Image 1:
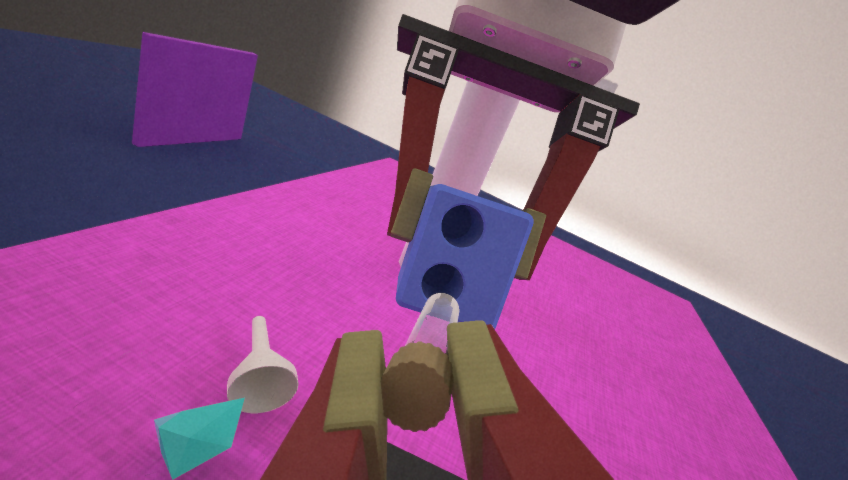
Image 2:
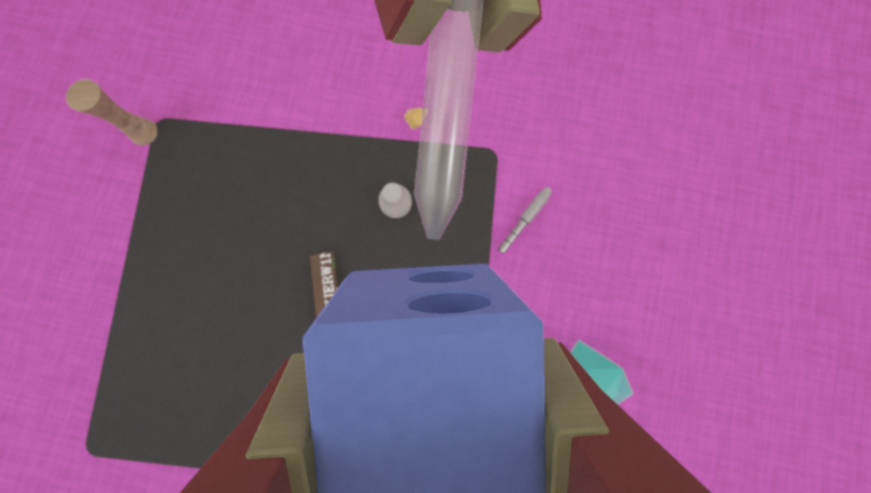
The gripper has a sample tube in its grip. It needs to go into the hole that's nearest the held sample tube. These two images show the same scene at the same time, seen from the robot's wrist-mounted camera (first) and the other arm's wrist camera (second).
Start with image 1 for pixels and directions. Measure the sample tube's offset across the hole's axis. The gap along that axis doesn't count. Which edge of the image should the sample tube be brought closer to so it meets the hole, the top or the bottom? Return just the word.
top

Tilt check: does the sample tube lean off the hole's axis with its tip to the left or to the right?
right

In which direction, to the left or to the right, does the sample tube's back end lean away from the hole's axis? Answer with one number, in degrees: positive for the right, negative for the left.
-9.9

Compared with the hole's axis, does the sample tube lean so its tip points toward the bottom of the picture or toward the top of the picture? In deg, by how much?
0.7 deg up

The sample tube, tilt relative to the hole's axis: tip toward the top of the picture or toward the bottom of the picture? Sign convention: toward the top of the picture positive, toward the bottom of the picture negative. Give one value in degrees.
0.7
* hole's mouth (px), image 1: (442, 284)
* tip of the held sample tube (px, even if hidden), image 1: (444, 301)
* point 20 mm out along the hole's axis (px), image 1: (447, 299)
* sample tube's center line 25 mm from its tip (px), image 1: (436, 326)
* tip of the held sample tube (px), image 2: (433, 239)
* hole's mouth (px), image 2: (441, 274)
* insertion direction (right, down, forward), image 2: [0.05, 0.99, 0.14]
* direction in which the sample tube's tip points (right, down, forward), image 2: [-0.11, 0.99, 0.07]
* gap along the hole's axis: 7.8 mm
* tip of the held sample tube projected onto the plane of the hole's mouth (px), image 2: (434, 272)
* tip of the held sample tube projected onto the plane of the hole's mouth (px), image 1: (442, 295)
